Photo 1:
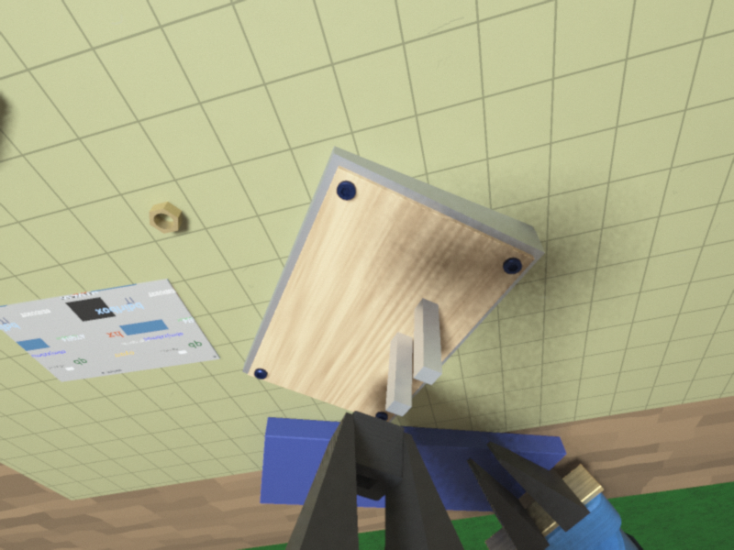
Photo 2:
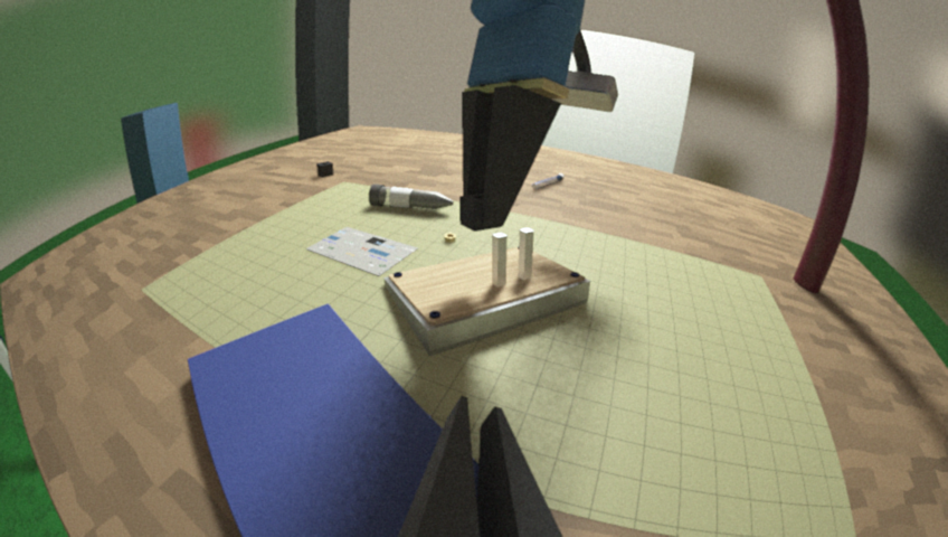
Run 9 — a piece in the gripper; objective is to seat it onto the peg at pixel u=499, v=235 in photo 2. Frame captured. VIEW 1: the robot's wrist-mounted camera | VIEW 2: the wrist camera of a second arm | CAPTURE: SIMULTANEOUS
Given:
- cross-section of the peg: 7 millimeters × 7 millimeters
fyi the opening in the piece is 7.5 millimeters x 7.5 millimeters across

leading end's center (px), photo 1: (368, 431)
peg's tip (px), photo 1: (398, 408)
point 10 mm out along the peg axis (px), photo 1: (397, 433)
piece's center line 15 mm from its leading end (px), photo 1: (364, 471)
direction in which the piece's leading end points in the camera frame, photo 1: [0.10, -0.60, 0.79]
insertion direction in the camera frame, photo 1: [0.10, -0.61, 0.79]
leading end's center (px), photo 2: (480, 225)
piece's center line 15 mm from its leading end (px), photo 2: (480, 202)
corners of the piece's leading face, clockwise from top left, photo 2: (459, 224), (485, 220), (501, 227), (474, 232)
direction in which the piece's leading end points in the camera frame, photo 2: [0.01, 0.92, 0.40]
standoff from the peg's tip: 6 mm
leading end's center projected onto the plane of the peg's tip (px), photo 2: (480, 234)
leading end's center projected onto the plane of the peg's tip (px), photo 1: (370, 417)

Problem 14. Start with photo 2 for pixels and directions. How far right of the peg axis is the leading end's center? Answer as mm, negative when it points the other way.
-12

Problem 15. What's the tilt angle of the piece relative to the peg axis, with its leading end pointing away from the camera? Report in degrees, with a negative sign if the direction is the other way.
0

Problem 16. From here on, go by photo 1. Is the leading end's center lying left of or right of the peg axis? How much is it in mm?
left, 10 mm

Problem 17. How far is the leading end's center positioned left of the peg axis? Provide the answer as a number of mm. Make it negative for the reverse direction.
10
